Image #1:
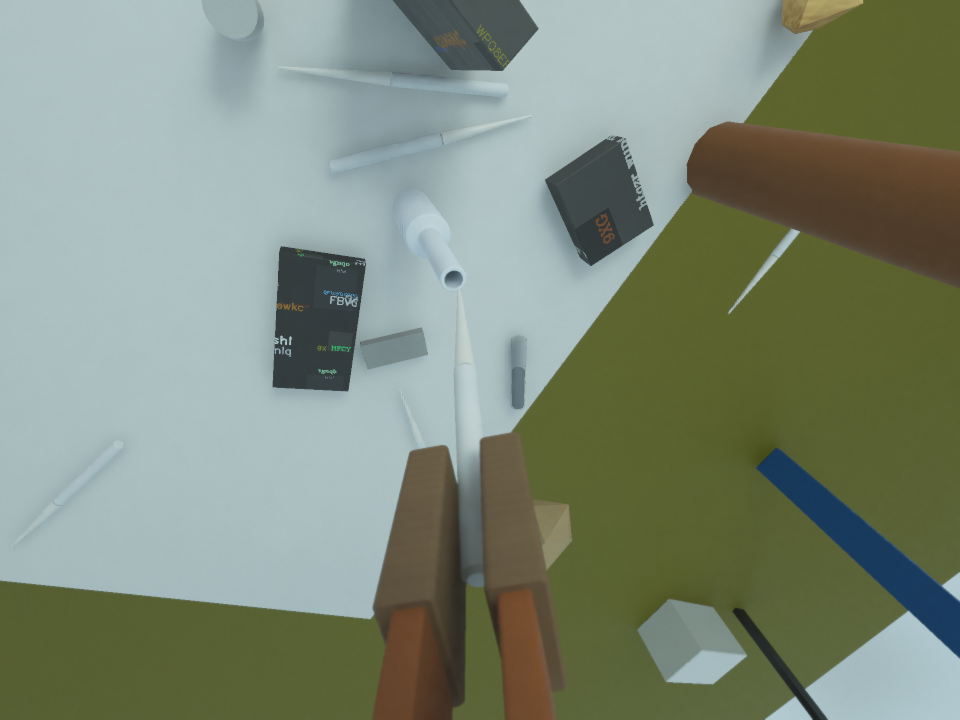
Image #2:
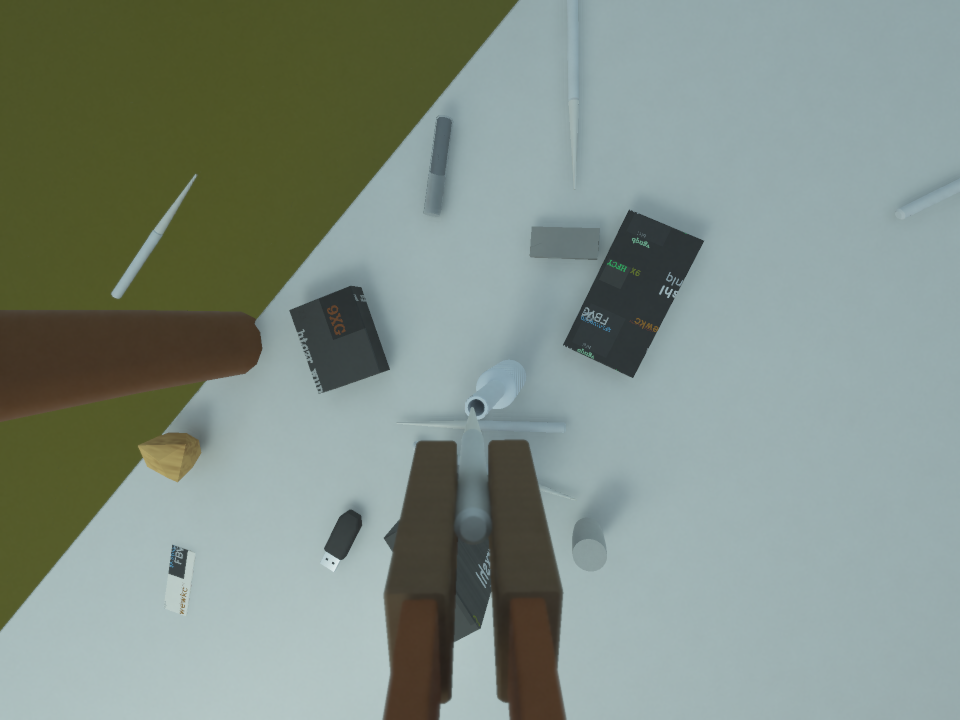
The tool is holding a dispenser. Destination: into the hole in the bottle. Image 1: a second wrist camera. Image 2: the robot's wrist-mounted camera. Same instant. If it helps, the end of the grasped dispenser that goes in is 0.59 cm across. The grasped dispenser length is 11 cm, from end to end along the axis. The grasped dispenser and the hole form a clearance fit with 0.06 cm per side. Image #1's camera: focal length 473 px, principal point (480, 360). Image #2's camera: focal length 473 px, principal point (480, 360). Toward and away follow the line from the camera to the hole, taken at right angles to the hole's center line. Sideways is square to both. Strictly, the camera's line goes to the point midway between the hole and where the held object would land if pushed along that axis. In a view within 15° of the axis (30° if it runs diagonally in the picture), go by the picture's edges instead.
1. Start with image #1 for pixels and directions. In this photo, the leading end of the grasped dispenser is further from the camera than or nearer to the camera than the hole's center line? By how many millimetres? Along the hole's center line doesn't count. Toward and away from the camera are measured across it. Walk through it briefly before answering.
Image #1: tip at (459, 290), hole at (453, 279)
Image #2: tip at (472, 408), hole at (476, 407)
Let g be the gap along the axis, d the offset away from image #1's camera, and s the offset to the right in image #1
s ≈ -0.3 mm
In image #1 it looks 4.2 mm out along the axis: 0.42 g + 0.91 d = 4.2
In image #2 it looks 1.3 mm out along the axis: 0.26 g - 0.45 d + 0.85 s = 1.3
Solving: g = 7.8 mm, d = 1.0 mm
Final answer: Further, 1.0 mm
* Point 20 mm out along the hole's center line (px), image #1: (466, 301)
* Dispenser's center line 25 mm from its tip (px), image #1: (461, 325)
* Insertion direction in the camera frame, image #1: [-0.26, -0.51, 0.82]
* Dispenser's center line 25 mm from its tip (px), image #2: (472, 421)
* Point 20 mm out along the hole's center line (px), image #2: (465, 417)
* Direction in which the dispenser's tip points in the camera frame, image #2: [-0.02, -0.07, 1.00]
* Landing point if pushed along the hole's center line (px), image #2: (476, 404)
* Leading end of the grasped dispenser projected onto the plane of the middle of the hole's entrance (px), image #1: (454, 282)
